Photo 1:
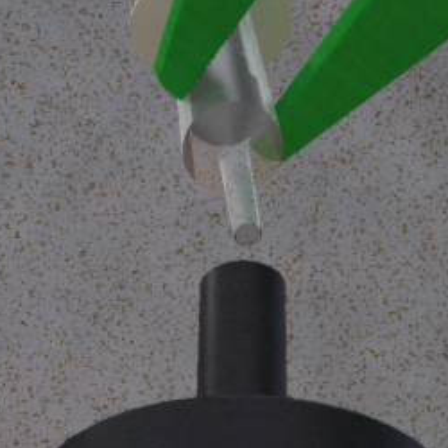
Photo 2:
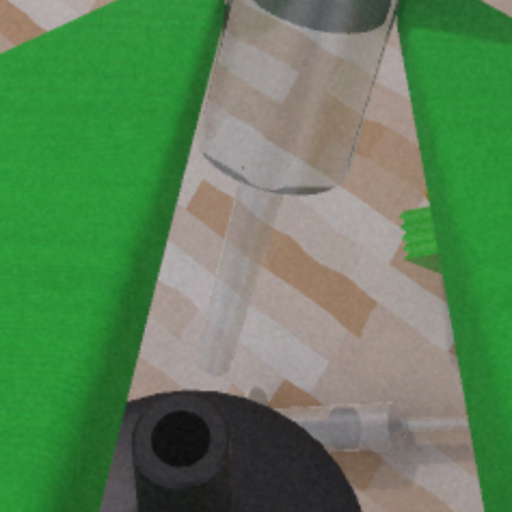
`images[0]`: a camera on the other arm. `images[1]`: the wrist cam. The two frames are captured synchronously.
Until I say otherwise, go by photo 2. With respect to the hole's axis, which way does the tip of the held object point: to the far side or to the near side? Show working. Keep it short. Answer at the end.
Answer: Tip at (212, 363)
30 mm back along its center line: (286, 97)
If it were straight, that would be at (208, 166)
The difference has a component of 82.7 px to the far side
At about 9.22 px/mm, that's 82.7 / 9.22 = 9.0 mm
Its tail end leans asin(9.0 / 30) = 17° that way, so its tip points to the near side
Final answer: Near side
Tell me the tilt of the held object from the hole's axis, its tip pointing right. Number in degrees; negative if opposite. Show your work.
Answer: Tip at (212, 363)
30 mm back along its center line: (286, 97)
If it were straight, that would be at (208, 166)
The difference has a component of 84.4 px right
At about 11.82 px/mm, that's 84.4 / 11.82 = 7.1 mm
Its tail end leans asin(7.1 / 30) = 14° that way, so its tip points left
Final answer: -14
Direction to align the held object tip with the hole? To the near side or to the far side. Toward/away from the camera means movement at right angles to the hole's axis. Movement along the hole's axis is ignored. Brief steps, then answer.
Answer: Photo 2: tip at (212, 363), hole at (180, 438)
Photo 1: tip at (247, 235), hole at (242, 284)
Let g be the gap along the axis, d the offset away from photo 2's camera, and s the offset to the right in photo 2
s ≈ 3.4 mm
In photo 2 it looks 6.5 mm out along the axis: 0.46 g + 0.89 d - 0.02 s = 6.5
In photo 1 it looks 6.0 mm out along the axis: 0.8 g - 0.37 d - 0.47 s = 6.0
Solving: g = 10.4 mm, d = 2.0 mm
Final answer: Near side
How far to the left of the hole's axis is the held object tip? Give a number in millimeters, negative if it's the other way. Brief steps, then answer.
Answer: Tip at (212, 363), hole at (180, 438)
Gap along the axis ≈ 10.5 mm
Pushed straight in, it lands at (213, 418)
Its miss has a component of 33.7 px right
Scale that way ≈ 9.97 px/mm
Offset = 33.7 / 9.97 = 3.4 mm
Final answer: -3.4
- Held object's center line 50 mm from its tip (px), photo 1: (220, 81)
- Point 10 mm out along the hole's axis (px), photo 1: (243, 217)
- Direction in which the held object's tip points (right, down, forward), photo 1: [0.04, 0.63, -0.77]
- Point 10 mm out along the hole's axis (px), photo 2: (178, 386)
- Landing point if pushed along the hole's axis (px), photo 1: (247, 304)
